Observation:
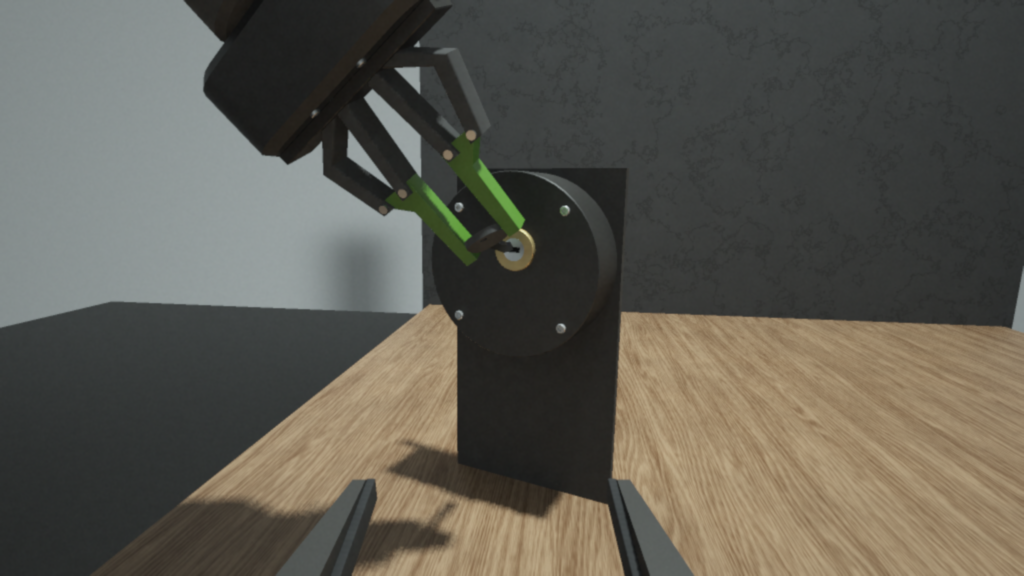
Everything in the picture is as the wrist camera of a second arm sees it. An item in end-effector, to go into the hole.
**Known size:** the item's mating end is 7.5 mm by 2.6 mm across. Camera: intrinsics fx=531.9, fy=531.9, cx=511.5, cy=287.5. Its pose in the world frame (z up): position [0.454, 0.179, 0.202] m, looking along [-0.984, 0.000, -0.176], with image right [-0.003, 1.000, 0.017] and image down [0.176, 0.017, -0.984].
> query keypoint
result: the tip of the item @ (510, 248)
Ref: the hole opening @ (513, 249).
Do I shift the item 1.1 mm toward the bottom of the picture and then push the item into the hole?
Not yet. Tilt the item's back end 10.3° toward the bottom of the picture and 10.4° to the far side, pivoting on its leading end. Roll it 33.8° clockwise, as seen from its back end. Then make that move, and push it straight in.

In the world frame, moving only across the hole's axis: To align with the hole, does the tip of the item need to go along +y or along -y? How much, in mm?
0.0 mm

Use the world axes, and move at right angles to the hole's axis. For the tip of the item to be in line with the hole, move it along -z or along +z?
-z

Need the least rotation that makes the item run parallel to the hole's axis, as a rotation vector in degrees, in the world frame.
[5, 11, -8]

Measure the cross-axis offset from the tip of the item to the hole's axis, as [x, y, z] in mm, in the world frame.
[0.0, 0.0, -1.2]

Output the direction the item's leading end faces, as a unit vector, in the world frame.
[-0.93, 0.31, -0.22]
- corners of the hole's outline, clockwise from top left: (507, 246), (519, 247), (519, 253), (507, 252)
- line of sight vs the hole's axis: 26.6°
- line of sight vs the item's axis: 19.5°
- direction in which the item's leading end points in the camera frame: [0.31, 0.05, 0.95]
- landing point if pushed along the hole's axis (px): (513, 247)
